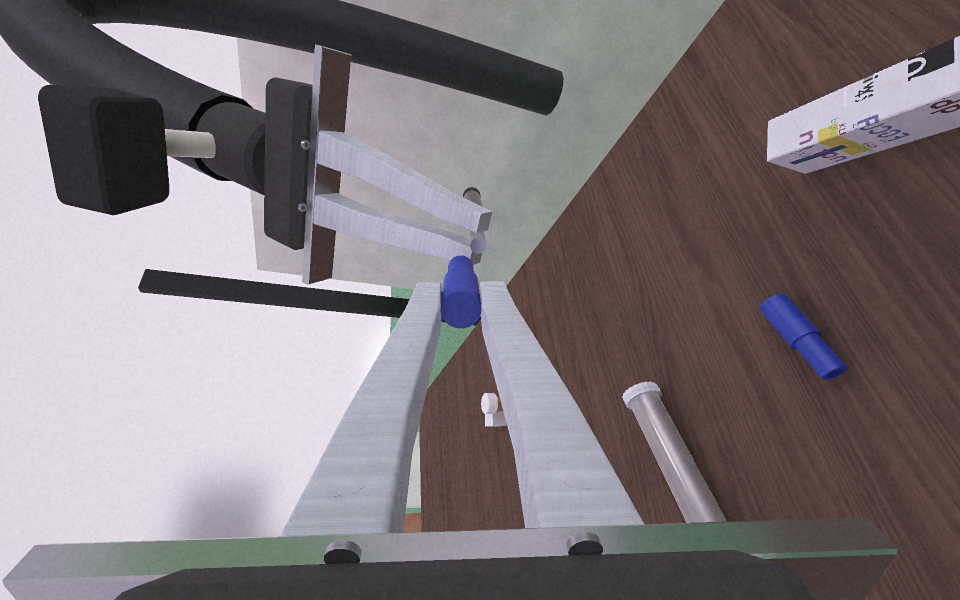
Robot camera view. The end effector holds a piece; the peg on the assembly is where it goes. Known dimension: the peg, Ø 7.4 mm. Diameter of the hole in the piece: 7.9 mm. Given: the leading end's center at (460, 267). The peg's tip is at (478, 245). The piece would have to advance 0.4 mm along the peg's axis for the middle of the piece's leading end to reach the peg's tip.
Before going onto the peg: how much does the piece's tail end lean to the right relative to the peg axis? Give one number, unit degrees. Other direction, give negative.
0.0
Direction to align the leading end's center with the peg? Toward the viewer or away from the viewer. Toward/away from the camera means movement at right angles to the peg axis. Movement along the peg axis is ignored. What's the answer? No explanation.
toward
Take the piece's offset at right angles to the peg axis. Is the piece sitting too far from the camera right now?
Yes
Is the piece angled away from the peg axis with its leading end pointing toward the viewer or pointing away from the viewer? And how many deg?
away, 2.2°
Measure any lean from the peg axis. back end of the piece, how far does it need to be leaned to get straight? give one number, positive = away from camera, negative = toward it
+2.2°
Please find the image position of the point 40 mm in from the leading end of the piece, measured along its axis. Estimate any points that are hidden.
(460, 302)
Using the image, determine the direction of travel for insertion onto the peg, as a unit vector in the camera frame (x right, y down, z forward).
[-0.03, -0.43, 0.90]
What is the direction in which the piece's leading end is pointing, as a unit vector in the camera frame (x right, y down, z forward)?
[-0.03, -0.39, 0.92]
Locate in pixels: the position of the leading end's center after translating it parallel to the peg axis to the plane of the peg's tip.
(460, 266)
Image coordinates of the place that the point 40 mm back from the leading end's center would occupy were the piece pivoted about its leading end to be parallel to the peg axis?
(461, 306)
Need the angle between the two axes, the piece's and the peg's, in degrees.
2.2°
